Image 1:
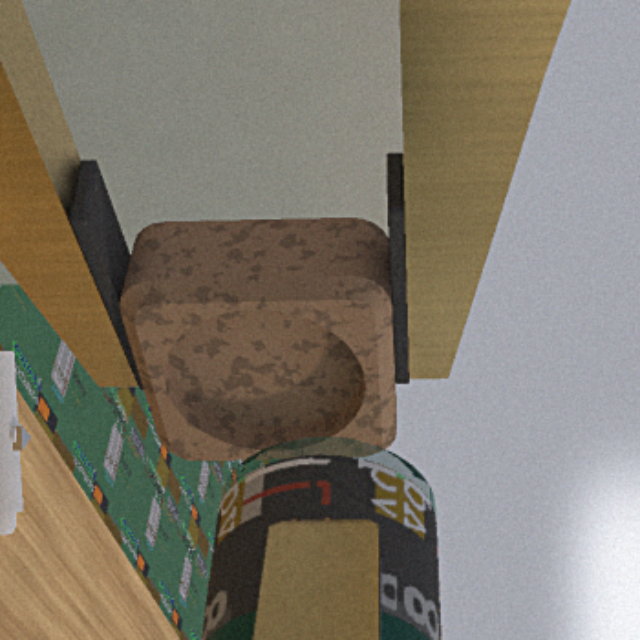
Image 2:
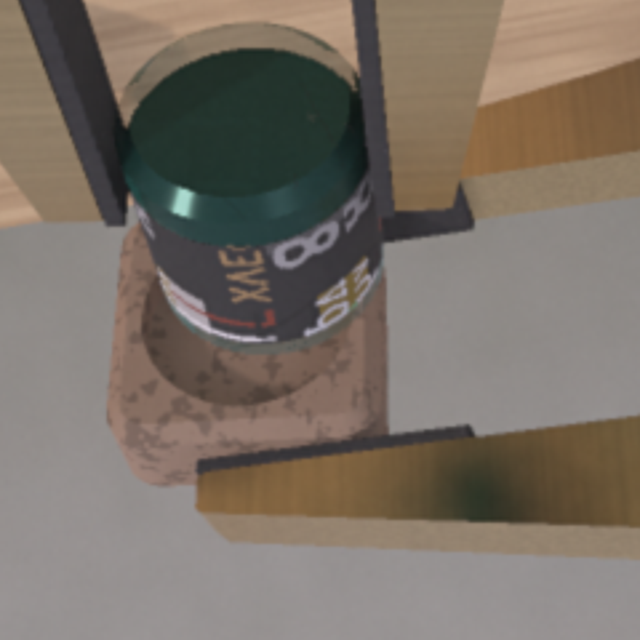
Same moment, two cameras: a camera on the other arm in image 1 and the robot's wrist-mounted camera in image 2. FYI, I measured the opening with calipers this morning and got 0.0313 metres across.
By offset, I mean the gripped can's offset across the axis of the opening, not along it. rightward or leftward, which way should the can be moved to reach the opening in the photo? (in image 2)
leftward
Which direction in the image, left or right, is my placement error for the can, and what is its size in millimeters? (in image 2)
Right, 5.2 mm
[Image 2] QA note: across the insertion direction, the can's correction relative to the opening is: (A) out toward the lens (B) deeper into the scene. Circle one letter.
B
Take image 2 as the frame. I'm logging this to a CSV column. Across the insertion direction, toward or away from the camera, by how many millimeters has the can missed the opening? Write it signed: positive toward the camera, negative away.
13.3
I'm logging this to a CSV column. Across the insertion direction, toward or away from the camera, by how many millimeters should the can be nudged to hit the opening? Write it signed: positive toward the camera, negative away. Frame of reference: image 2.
-13.3
